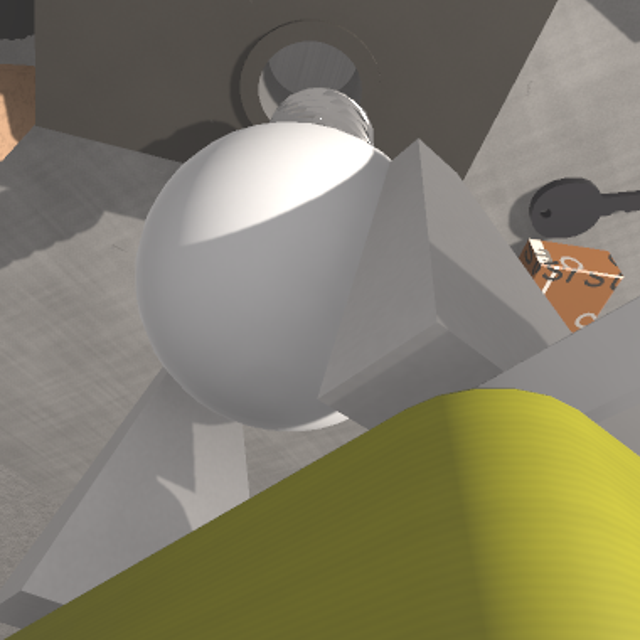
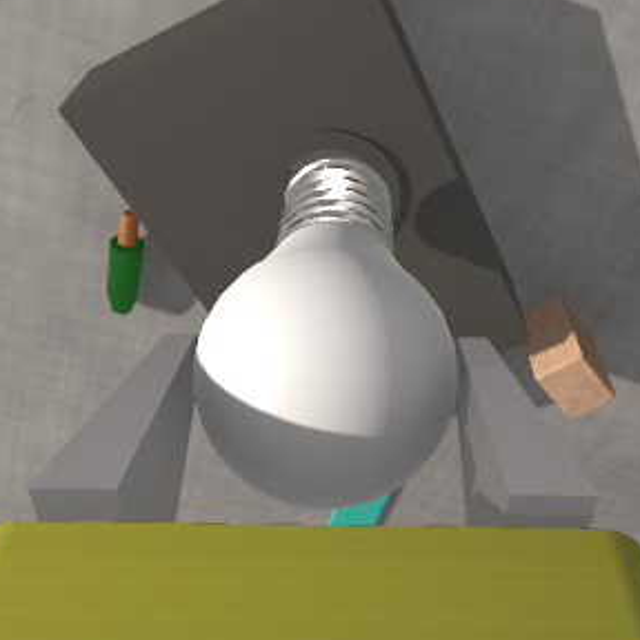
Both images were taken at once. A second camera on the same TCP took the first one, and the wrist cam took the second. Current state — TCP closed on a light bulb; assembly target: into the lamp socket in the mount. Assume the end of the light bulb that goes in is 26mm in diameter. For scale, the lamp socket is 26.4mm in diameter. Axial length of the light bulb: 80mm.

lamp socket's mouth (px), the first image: (309, 92)
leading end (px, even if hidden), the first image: (320, 136)
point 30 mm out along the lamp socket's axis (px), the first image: (305, 150)
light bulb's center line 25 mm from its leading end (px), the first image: (309, 184)
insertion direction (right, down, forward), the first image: [0.04, -0.60, 0.80]
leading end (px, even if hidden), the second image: (338, 201)
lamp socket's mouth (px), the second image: (330, 196)
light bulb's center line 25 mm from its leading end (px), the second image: (333, 268)
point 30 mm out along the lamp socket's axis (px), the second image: (326, 260)
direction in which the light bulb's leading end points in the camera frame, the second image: [0.03, -0.68, 0.74]
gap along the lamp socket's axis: 13.2 mm
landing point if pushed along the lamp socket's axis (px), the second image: (339, 176)
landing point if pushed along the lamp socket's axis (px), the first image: (321, 112)
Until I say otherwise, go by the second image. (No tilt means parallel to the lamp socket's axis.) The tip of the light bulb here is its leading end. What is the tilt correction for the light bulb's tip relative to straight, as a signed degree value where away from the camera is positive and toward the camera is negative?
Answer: +6°
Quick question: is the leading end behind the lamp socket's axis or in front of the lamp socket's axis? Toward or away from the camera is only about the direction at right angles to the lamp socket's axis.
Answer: in front
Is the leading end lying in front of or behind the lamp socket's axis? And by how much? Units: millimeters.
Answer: in front, 6.0 mm
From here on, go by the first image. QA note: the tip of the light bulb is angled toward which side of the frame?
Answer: Right
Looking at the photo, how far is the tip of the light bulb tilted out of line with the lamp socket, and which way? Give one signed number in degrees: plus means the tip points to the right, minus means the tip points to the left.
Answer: 4°
